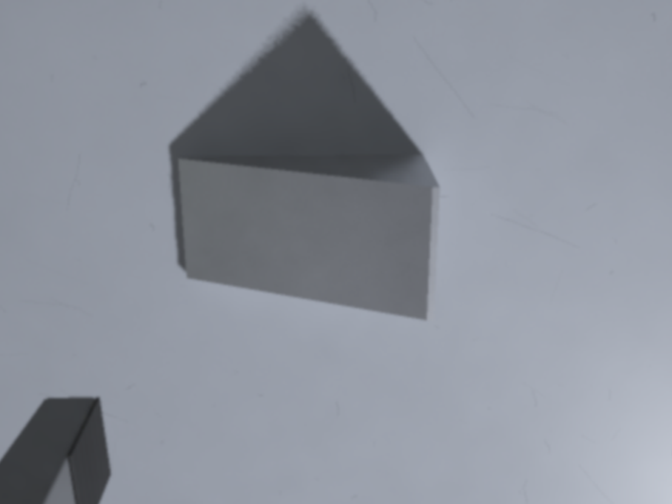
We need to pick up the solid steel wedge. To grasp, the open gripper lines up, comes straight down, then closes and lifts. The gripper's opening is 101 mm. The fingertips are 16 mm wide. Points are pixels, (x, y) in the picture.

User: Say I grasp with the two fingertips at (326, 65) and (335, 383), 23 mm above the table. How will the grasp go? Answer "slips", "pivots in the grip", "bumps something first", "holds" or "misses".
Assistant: holds
